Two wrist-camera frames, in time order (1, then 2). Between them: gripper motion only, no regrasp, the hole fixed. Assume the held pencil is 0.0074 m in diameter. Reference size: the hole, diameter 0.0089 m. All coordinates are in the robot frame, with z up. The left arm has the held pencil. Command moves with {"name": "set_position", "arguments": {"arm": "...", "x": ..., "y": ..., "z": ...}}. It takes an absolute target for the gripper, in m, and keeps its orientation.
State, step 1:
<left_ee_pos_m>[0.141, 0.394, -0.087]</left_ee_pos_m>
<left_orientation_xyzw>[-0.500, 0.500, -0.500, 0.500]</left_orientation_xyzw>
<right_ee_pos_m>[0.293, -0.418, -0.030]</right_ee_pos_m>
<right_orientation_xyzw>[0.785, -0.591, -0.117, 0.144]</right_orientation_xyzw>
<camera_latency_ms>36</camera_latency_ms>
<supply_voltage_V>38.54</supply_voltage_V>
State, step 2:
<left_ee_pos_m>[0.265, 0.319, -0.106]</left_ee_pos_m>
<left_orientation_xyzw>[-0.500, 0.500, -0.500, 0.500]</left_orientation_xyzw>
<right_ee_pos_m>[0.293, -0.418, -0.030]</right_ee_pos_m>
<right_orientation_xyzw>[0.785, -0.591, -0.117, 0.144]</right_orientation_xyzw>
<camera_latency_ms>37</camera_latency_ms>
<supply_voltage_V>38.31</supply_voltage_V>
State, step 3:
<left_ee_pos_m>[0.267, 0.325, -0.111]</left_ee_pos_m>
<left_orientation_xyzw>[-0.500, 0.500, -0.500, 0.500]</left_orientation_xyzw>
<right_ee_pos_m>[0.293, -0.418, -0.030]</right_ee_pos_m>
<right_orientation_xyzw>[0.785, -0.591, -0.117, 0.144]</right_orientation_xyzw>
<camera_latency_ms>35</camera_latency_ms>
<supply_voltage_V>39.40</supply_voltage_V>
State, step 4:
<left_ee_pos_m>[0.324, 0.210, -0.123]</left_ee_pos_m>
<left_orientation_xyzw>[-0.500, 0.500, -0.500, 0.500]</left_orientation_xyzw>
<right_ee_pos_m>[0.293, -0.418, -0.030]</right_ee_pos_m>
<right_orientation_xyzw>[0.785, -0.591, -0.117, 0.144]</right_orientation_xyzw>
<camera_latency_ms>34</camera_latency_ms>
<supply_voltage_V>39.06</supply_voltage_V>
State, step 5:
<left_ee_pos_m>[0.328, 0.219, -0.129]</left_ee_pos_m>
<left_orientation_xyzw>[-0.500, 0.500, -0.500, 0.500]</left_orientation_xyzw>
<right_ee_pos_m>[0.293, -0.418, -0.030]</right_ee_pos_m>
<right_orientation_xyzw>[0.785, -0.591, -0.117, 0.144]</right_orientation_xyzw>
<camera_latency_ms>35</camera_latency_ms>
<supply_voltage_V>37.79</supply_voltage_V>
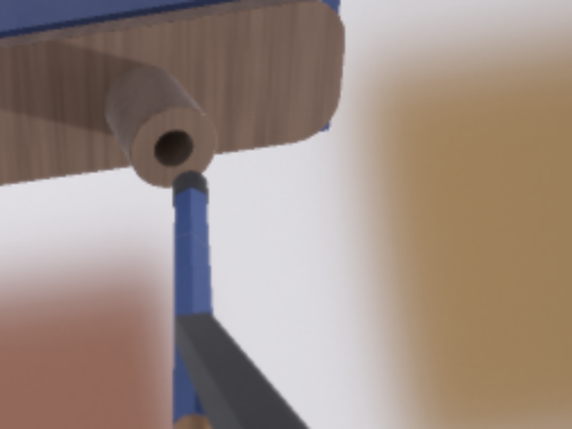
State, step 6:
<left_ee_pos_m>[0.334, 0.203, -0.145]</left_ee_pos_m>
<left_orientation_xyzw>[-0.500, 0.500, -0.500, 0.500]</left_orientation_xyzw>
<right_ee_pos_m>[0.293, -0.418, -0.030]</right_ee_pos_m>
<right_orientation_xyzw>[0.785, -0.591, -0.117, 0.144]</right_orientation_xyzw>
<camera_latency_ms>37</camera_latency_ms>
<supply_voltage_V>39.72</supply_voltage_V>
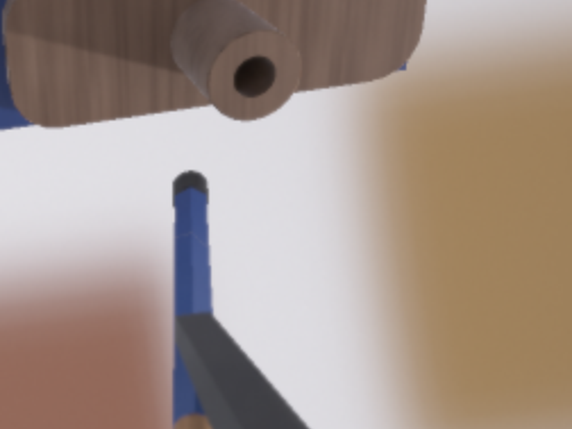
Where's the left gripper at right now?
[0.334, 0.203, -0.145]
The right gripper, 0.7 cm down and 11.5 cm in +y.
{"name": "set_position", "arguments": {"arm": "right", "x": 0.293, "y": -0.303, "z": -0.037}}
